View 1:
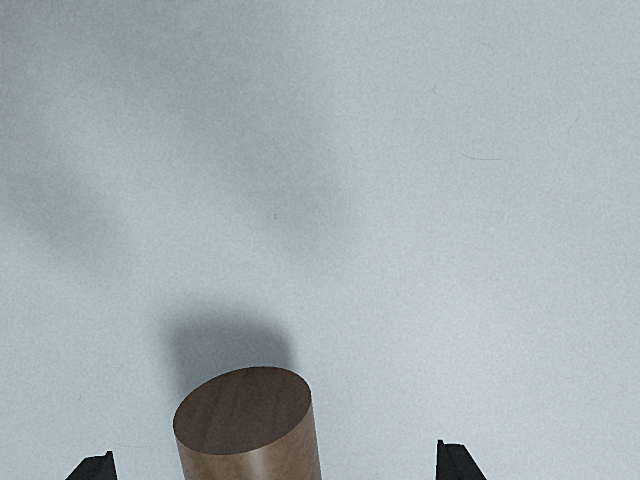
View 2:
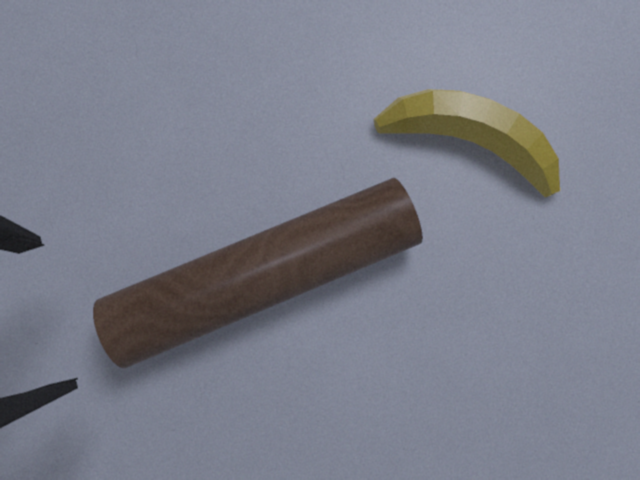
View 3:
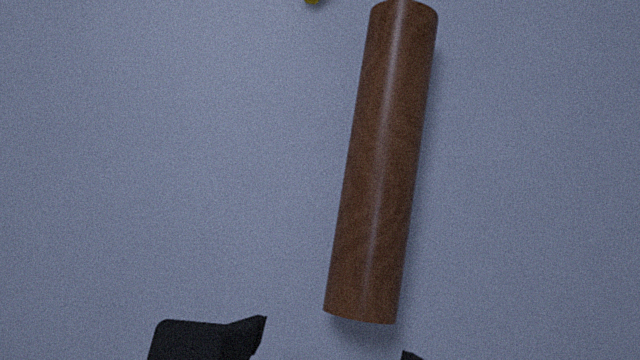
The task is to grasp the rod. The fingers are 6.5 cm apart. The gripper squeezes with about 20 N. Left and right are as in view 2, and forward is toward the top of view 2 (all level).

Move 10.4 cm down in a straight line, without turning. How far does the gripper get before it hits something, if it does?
About 5.9 cm
